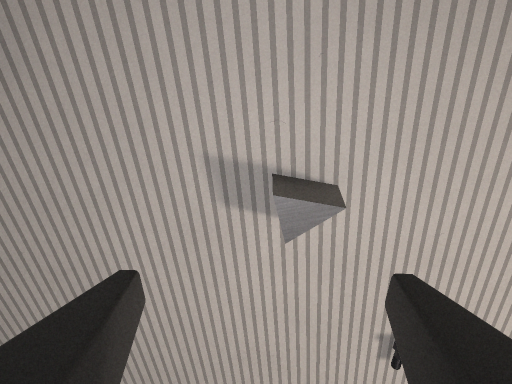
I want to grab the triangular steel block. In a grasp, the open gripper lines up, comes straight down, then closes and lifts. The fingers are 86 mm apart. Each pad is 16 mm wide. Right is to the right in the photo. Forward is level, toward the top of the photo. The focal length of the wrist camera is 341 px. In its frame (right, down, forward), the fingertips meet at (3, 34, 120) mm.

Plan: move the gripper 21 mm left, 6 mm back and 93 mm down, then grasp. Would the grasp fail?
Yes.
